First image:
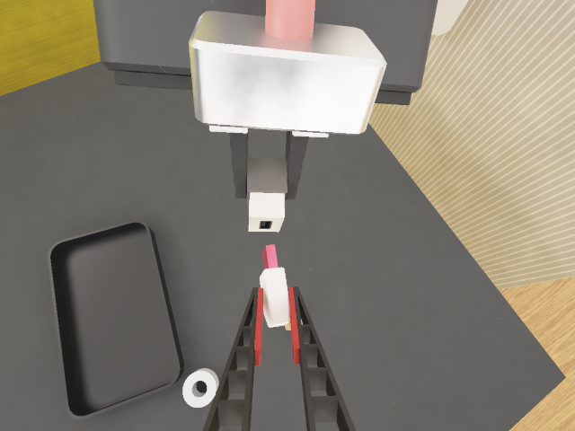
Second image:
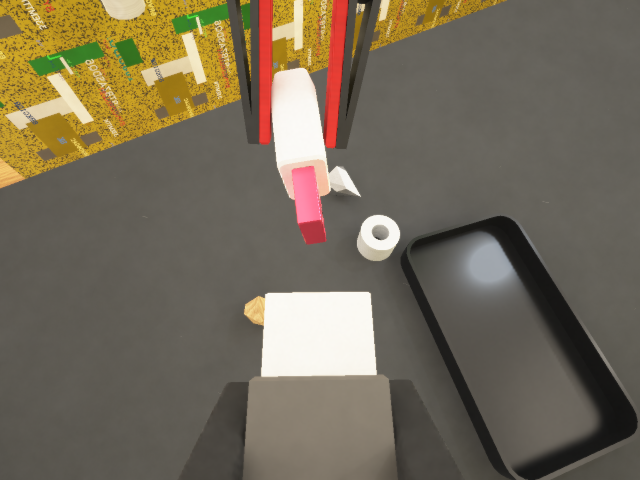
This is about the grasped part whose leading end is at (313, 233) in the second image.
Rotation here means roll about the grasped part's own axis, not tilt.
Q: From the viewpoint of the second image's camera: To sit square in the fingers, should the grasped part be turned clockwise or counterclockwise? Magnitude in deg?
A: 11 degrees clockwise
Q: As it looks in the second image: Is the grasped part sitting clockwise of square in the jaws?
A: No
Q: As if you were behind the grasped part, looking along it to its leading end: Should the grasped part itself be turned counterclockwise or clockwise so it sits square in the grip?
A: Counterclockwise
